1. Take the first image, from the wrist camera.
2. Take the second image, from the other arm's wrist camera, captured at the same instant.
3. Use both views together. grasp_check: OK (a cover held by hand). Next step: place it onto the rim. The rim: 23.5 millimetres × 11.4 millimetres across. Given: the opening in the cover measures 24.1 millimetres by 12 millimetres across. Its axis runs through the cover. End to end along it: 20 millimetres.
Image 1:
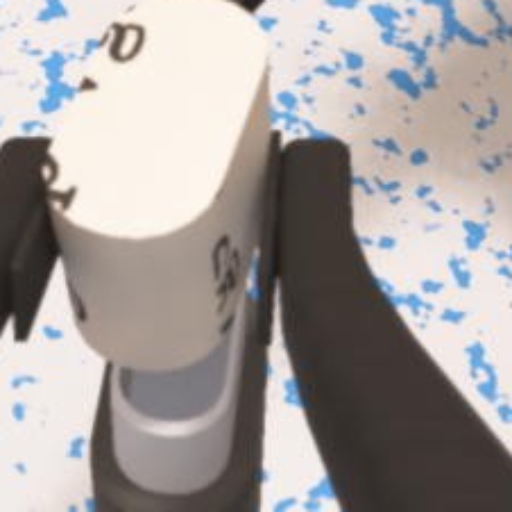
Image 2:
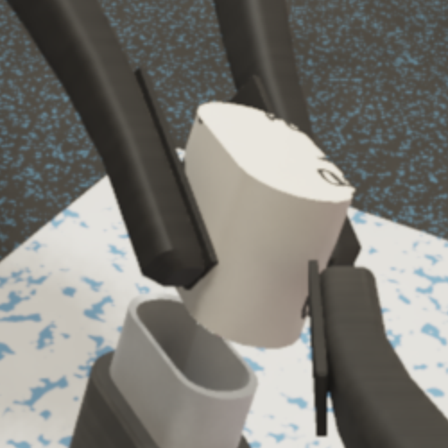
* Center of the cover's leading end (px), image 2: [223, 290]
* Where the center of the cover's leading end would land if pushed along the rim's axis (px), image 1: [177, 305]
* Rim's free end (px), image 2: [191, 342]
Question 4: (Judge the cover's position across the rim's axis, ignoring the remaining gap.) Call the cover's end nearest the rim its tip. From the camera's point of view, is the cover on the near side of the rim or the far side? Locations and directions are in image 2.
The near side.
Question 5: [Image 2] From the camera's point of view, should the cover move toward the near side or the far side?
Toward the far side.
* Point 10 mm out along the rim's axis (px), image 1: [179, 263]
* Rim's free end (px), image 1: [180, 326]
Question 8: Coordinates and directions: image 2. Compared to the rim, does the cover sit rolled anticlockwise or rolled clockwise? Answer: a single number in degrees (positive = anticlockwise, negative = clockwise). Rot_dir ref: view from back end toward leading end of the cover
-10
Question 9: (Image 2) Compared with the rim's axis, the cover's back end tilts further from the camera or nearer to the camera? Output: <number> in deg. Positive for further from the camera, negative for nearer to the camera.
3
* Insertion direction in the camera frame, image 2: [-0.26, 0.89, 0.37]
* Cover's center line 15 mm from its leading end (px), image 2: [260, 186]
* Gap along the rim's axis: 9.5 mm
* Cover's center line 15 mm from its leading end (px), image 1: [163, 145]
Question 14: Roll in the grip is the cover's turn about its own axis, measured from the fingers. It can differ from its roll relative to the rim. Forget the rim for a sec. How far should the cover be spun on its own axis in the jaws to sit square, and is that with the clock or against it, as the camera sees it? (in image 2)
14 degrees against the clock
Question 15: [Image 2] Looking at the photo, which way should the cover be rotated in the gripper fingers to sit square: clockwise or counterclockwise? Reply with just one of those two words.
counterclockwise
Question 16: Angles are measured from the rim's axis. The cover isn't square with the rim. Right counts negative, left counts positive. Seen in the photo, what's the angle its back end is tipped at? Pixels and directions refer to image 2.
-2°
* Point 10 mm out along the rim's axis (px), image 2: [212, 278]
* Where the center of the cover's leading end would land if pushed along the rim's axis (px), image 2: [204, 352]
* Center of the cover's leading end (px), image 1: [176, 246]
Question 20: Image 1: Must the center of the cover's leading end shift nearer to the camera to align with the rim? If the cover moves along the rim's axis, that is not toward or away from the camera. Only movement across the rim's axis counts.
Yes
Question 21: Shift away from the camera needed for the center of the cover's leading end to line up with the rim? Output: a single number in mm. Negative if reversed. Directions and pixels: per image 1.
-2.3
